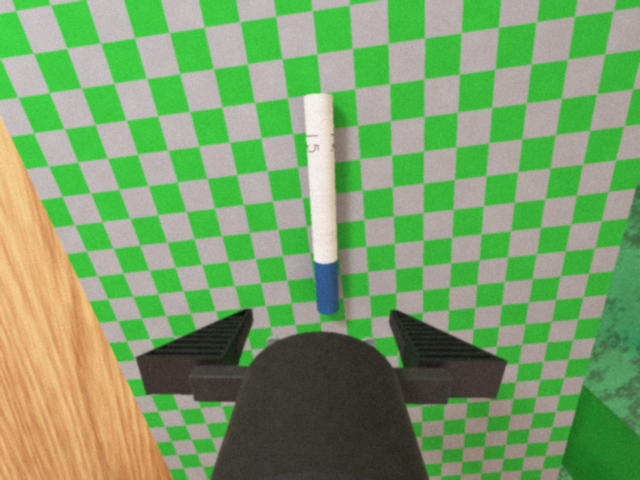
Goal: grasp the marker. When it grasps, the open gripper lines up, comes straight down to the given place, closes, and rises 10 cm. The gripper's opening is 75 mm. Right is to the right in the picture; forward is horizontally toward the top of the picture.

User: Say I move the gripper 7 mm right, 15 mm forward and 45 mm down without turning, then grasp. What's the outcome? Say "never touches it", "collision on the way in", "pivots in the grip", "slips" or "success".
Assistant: success

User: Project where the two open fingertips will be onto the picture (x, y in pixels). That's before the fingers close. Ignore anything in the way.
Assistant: (277, 256) and (386, 257)

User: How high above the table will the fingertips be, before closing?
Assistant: 8 mm
